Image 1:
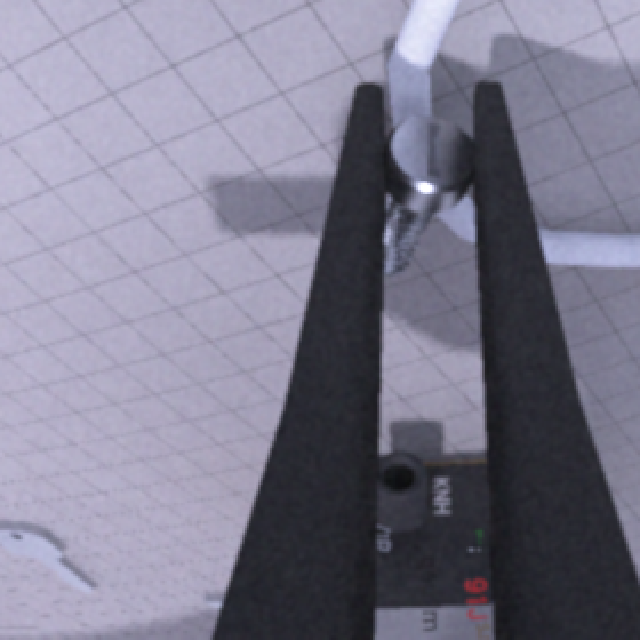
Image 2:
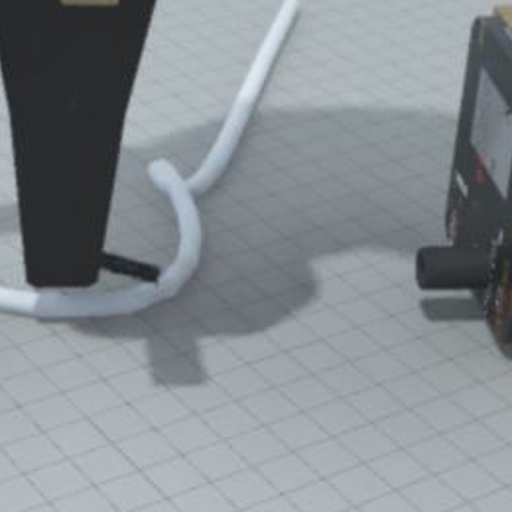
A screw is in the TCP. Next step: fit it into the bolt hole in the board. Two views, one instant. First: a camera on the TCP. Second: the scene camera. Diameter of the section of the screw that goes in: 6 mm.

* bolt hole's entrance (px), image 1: [398, 474]
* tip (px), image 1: [388, 258]
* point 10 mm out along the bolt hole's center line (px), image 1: [397, 450]
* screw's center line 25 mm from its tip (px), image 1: [430, 160]
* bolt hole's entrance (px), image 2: [420, 268]
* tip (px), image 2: [160, 276]
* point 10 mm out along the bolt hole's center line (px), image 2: [380, 269]
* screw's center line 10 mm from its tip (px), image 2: [120, 265]
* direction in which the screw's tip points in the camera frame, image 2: [0.96, 0.27, 0.03]
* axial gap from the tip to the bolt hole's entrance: 64.2 mm
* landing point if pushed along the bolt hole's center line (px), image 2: [419, 271]
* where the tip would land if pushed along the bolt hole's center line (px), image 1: [401, 468]

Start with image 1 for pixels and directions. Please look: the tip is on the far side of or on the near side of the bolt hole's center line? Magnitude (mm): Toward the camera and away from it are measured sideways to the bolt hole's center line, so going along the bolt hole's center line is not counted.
far side, 1.2 mm

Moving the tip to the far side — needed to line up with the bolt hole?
no

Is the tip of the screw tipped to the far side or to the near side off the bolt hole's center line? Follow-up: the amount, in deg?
far side, 12°

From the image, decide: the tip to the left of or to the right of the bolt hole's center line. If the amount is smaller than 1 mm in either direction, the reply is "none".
none
